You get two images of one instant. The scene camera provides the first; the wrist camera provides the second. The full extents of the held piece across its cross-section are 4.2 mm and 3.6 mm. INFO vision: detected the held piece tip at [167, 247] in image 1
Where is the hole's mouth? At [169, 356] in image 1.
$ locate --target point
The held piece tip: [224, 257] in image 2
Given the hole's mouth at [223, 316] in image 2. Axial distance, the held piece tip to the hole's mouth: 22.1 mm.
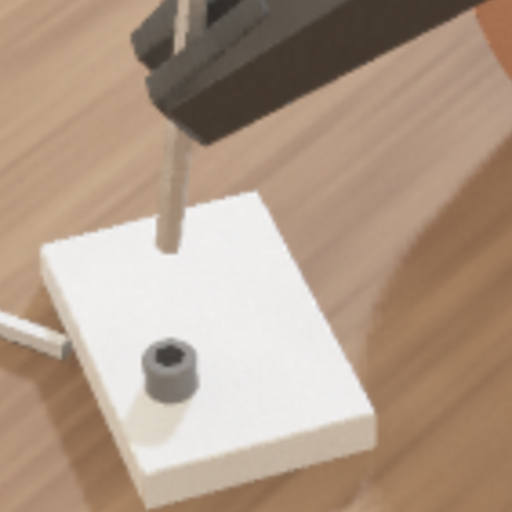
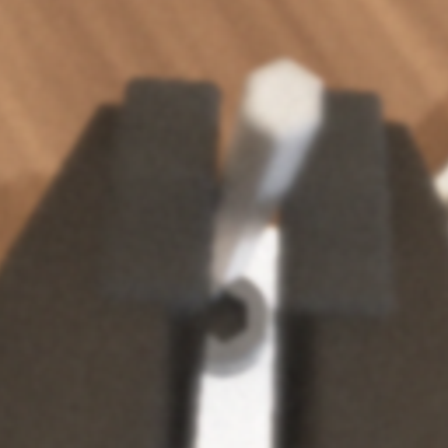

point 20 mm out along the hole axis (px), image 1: [162, 259]
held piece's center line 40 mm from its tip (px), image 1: [190, 26]
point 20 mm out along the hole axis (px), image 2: [225, 253]
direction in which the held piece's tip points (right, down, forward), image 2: [-0.02, 0.33, 0.94]
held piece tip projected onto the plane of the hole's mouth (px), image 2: [222, 325]
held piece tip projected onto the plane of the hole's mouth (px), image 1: [175, 355]
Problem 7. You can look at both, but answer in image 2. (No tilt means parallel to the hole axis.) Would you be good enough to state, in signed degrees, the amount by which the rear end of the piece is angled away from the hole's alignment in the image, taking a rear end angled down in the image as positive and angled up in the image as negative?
+8°
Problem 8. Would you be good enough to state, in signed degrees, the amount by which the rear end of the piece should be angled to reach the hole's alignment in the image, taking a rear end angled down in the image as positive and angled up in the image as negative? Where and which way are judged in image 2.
-8°
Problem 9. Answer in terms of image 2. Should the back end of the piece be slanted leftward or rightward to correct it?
It should be slanted leftward.
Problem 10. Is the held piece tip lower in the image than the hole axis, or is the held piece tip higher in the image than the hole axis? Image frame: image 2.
lower
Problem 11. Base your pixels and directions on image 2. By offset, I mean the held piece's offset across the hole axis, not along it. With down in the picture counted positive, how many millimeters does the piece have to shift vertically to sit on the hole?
-0.9 mm
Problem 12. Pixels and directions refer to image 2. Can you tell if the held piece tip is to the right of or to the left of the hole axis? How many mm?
left, 0.1 mm
